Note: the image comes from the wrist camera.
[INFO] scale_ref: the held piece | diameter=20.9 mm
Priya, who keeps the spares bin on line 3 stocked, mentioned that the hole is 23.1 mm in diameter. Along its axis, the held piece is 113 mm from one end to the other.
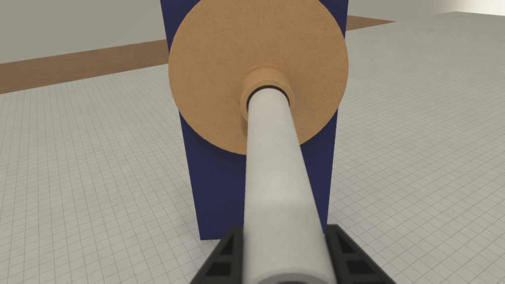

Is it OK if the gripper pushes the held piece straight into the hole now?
Yes. It's lined up and straight, so slide it straight in.

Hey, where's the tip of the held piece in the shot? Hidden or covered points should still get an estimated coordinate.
[268, 107]

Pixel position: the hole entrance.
[268, 105]

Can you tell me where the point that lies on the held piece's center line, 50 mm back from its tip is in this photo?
[273, 155]

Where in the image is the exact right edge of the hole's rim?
[289, 101]

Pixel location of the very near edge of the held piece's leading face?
[265, 88]

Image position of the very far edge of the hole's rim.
[271, 125]

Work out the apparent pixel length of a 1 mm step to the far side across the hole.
1.8

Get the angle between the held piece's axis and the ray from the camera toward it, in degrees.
22°

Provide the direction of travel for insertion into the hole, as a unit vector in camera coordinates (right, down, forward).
[-0.03, -0.49, 0.87]

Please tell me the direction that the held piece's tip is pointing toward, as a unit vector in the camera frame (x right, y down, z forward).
[0.00, -0.46, 0.89]

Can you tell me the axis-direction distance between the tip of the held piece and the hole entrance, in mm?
1.4 mm

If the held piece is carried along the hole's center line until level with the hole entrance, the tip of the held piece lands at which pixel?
[268, 106]

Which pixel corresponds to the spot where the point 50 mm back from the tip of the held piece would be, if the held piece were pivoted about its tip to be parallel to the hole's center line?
[277, 158]
